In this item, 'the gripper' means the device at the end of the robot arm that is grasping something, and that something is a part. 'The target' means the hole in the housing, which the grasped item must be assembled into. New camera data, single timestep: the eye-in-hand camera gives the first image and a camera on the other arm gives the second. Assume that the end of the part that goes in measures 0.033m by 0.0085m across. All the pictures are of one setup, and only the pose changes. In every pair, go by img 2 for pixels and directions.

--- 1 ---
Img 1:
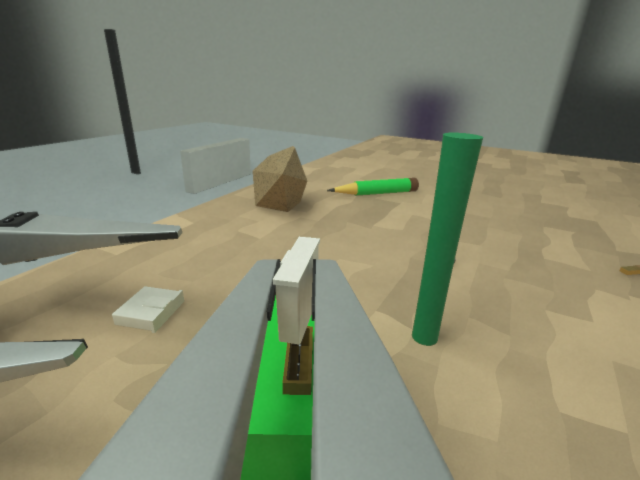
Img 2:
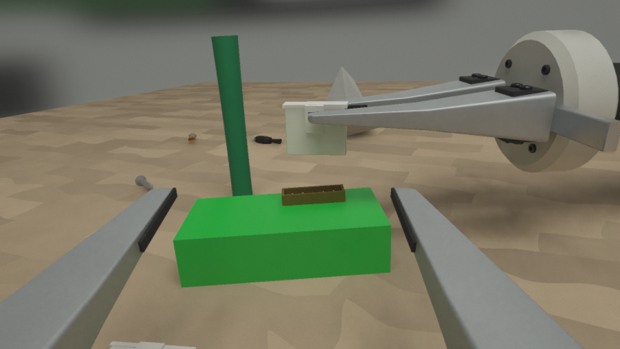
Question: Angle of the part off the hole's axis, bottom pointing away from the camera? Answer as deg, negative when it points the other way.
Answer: 2

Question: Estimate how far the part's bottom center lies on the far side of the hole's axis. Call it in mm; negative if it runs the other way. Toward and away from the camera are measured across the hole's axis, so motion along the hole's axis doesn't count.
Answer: 0.7

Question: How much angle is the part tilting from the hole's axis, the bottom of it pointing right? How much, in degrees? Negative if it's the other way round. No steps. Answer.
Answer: -1

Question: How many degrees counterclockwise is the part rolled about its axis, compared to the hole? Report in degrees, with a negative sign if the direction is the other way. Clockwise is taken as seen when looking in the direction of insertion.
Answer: -12

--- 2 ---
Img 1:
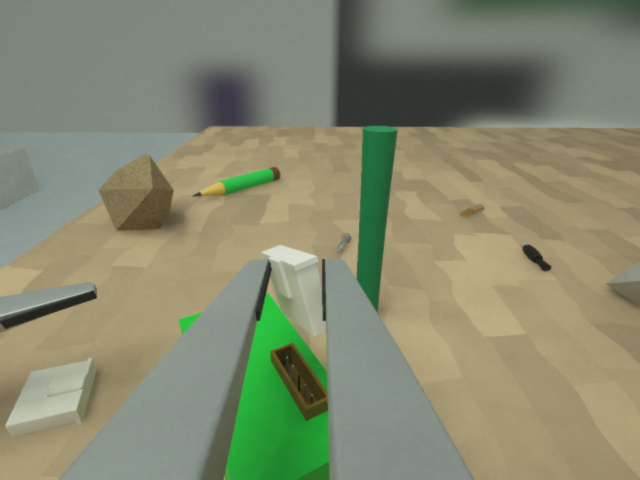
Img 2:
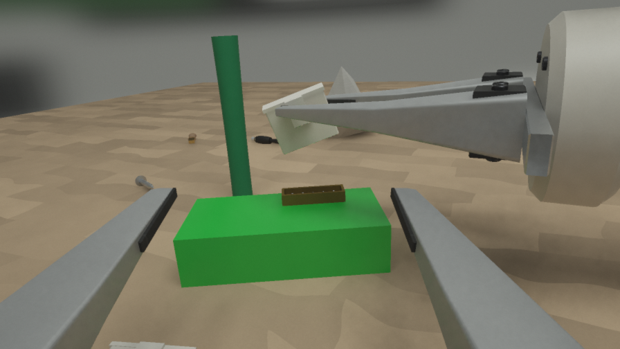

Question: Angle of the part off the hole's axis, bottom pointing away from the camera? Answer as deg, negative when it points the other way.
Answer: 8

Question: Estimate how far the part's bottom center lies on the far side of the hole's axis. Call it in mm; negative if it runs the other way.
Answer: 3.5

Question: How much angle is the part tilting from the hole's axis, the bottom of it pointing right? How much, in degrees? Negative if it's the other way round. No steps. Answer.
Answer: 18

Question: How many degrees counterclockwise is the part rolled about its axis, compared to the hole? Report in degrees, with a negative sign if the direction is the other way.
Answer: 1

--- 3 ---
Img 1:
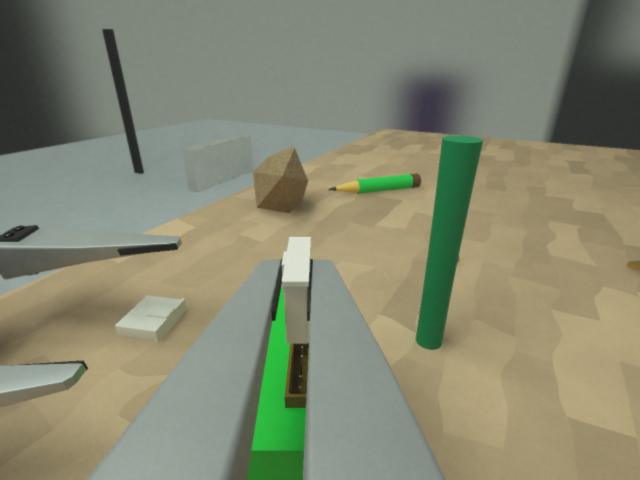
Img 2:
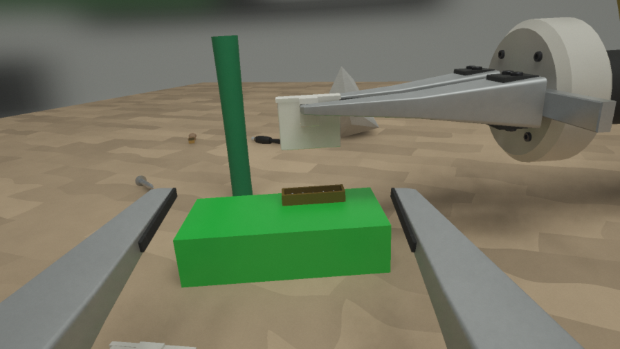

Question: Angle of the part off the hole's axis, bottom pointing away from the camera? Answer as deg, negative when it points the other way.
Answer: 0

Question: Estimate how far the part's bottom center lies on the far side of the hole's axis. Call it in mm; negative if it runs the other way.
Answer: 0.0

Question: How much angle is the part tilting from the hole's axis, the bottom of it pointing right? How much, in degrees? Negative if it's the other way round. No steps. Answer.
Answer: 0

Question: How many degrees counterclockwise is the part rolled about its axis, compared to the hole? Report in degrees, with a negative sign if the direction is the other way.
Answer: 0
